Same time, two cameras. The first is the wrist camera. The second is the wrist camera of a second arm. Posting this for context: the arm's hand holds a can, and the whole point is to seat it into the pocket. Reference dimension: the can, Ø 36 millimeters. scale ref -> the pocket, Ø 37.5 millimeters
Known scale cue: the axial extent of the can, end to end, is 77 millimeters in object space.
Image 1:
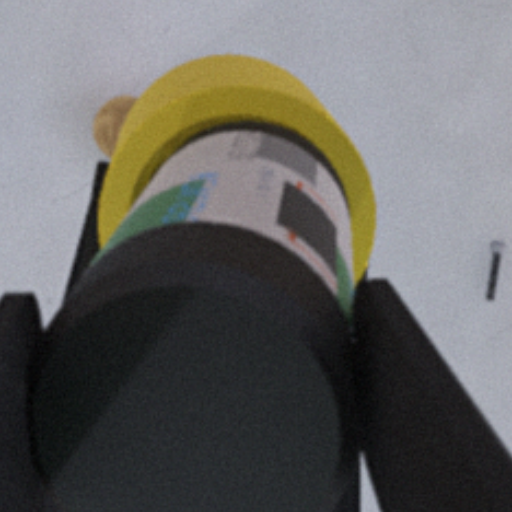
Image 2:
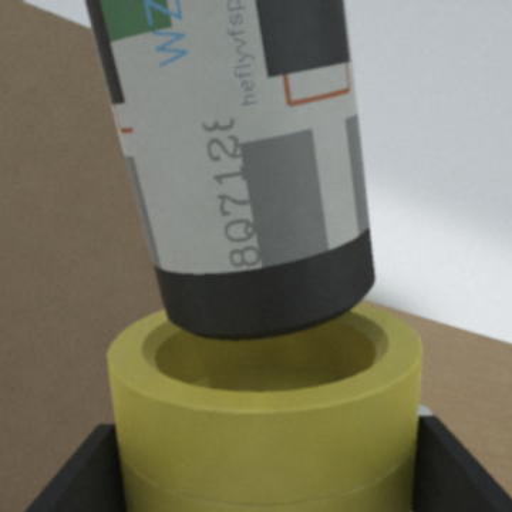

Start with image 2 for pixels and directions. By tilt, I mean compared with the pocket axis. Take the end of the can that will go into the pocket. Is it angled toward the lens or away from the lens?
Away from the lens
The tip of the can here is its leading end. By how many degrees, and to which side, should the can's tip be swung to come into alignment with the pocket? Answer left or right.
8.6 degrees, left
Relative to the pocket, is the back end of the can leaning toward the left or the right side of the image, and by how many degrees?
Toward the left side, 8.6 degrees
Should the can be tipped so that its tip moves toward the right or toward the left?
Its tip should move toward the left.
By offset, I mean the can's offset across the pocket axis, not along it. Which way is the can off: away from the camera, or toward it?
away
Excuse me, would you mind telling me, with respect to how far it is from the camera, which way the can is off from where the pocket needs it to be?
Too far from the camera
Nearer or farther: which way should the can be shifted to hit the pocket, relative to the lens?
Nearer
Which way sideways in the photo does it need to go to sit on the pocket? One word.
left
